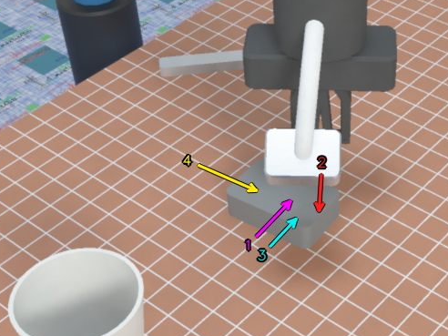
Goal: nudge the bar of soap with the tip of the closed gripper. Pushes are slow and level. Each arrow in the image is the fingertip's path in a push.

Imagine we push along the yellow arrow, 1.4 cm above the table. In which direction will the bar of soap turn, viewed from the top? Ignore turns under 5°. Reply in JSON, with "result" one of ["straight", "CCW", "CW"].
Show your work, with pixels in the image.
The push goes from (198, 165) to (256, 190).
In the image, it goes mostly right.
The center of mass is at (283, 202).
The push's line passes through the center of mass.
Pushing right, through the center of mass, slides it with almost no turn.
Answer: {"result": "straight"}
